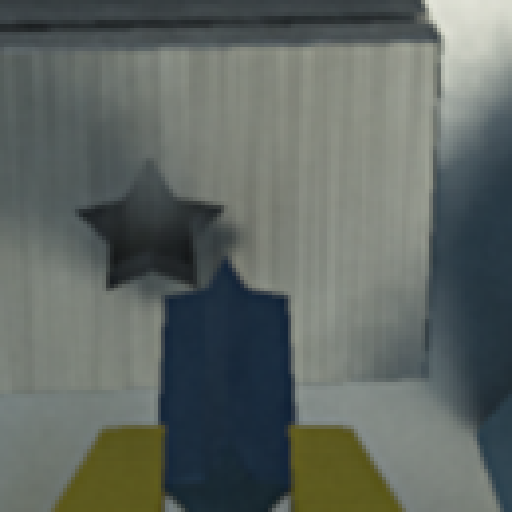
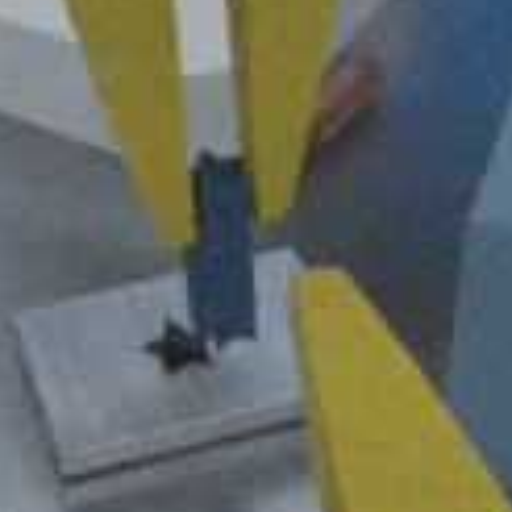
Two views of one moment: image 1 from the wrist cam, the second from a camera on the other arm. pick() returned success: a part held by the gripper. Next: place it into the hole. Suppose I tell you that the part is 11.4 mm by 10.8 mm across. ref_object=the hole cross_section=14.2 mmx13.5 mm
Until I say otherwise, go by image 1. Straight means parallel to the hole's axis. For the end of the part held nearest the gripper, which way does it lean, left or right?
left
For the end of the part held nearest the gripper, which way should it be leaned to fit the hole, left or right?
right
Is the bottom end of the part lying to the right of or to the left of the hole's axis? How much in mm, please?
right, 6.0 mm
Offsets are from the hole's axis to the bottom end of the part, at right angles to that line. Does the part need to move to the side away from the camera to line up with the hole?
No
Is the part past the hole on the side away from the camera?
Yes
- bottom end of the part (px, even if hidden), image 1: (226, 312)
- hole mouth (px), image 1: (150, 231)
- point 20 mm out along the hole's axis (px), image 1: (159, 325)
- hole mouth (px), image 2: (181, 347)
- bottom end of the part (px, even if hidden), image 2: (227, 327)
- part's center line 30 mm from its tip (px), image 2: (215, 191)
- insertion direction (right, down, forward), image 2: [0.04, 0.73, 0.68]
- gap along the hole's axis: 7.4 mm
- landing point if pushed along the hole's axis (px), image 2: (227, 358)
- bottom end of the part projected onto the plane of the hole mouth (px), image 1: (221, 278)
